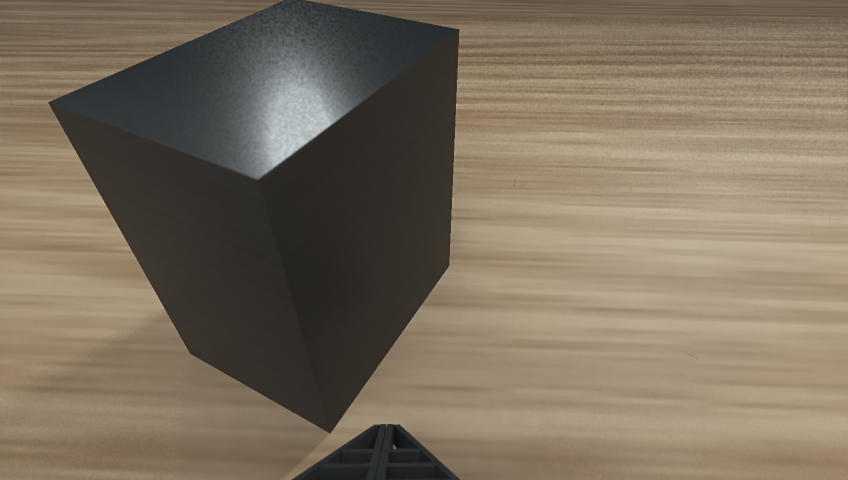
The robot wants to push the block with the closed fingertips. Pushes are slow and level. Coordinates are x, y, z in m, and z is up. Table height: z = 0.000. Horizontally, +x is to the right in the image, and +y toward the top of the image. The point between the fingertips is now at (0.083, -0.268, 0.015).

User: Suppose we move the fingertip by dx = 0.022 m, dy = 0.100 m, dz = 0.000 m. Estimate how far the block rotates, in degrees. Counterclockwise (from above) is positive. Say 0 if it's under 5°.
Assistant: 18

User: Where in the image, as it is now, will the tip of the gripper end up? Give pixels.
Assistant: (453, 201)

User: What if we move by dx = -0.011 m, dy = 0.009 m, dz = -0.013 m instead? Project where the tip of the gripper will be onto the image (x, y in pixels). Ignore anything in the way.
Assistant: (355, 425)
